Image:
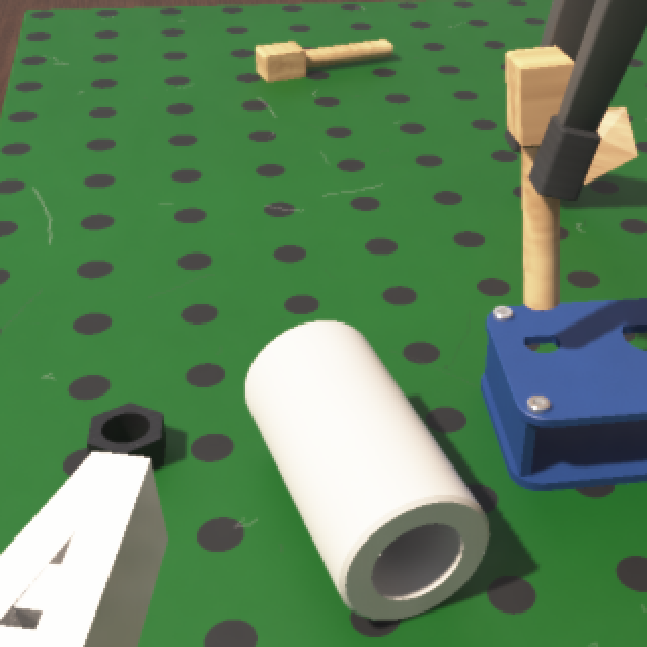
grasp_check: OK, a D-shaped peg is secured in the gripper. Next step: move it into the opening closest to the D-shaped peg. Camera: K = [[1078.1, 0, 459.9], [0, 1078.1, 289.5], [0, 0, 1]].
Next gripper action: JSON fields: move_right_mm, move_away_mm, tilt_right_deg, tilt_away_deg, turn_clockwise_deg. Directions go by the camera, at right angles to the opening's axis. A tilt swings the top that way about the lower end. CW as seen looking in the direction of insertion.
{"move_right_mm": 1.3, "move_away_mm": 5.0, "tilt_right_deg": 6, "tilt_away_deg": -4, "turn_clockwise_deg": 2}
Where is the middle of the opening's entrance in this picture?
[542, 342]
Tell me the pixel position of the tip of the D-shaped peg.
[542, 302]
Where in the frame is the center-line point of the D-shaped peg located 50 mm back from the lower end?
[540, 132]
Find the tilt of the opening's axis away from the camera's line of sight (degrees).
55 degrees
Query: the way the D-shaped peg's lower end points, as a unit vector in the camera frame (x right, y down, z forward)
[0.04, 0.88, 0.48]
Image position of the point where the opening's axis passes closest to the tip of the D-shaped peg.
[547, 293]
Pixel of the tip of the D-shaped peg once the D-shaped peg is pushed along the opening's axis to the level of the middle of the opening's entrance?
[536, 351]
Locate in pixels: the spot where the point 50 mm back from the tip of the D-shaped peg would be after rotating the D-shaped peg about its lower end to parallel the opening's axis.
[561, 138]
